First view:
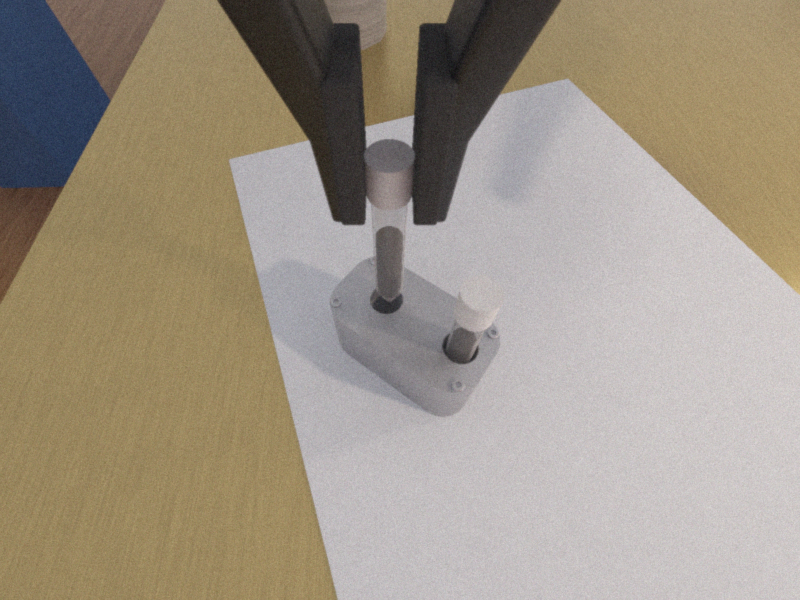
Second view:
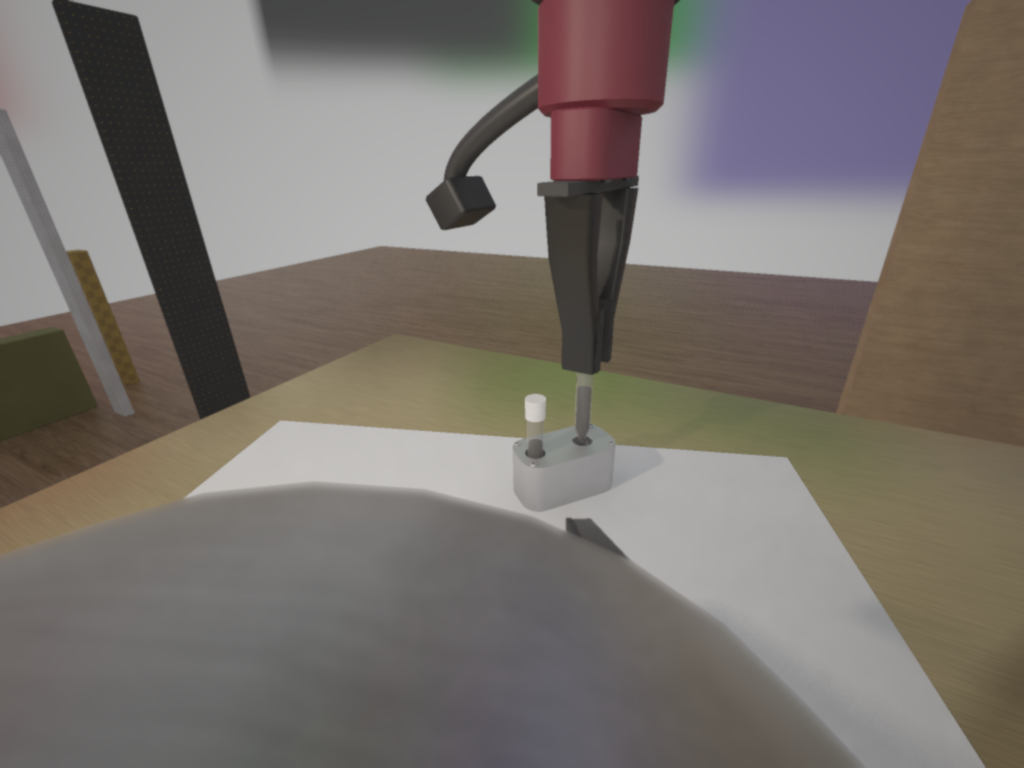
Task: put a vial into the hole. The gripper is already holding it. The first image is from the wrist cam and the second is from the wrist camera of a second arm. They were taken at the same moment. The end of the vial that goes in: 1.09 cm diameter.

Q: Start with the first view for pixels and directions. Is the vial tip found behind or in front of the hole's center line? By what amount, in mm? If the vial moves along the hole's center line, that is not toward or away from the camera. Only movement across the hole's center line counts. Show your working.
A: The first view: tip at [389, 298], hole at [386, 299]
The second view: tip at [581, 441], hole at [582, 440]
Let g be the gap along the axis, d the offset away from the first view's camera, and s the offset to the right in the first view
s ≈ 1.2 mm
In the first view it looks 0.0 mm out along the axis: 0.51 g + 0.86 d - 0.01 s = 0.0
In the second view it looks -0.5 mm out along the axis: 0.85 g - 0.19 d - 0.5 s = -0.5
Solving: g = 0.1 mm, d = 0.0 mm
Answer: 0.0 mm
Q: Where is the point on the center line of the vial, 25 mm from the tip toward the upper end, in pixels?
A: [389, 264]
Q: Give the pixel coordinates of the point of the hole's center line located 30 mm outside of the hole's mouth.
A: [385, 255]
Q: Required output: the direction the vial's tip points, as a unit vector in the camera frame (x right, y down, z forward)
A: [0.00, 0.51, 0.86]
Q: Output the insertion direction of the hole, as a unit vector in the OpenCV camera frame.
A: [0.00, 0.51, 0.86]
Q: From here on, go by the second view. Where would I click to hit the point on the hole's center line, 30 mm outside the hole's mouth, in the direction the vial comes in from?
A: [584, 402]
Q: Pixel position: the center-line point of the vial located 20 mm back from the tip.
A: [583, 415]
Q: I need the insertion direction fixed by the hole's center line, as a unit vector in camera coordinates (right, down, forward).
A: [0.02, 0.90, 0.43]
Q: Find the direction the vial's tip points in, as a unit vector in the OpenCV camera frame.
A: [0.02, 0.90, 0.43]
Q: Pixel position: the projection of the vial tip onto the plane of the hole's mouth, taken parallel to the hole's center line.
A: [581, 441]
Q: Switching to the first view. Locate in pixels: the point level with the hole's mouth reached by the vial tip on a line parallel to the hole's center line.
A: [389, 299]
